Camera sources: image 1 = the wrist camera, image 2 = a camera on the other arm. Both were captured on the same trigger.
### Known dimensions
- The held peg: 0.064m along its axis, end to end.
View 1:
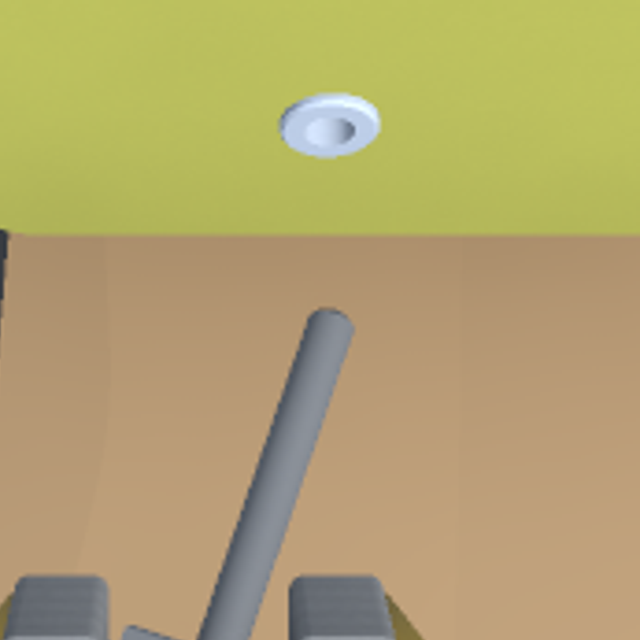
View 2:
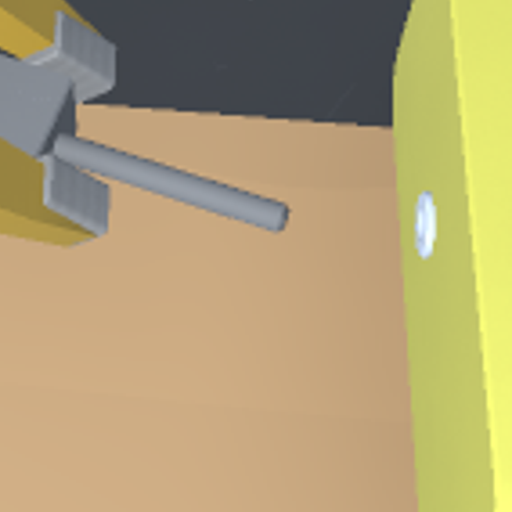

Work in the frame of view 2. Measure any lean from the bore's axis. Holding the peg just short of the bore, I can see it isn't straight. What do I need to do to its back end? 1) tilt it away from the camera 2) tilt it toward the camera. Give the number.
2

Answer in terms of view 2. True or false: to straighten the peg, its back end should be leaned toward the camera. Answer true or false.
true

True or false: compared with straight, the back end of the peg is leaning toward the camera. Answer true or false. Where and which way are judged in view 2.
false

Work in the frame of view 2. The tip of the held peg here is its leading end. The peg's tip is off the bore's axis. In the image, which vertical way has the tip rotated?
Down
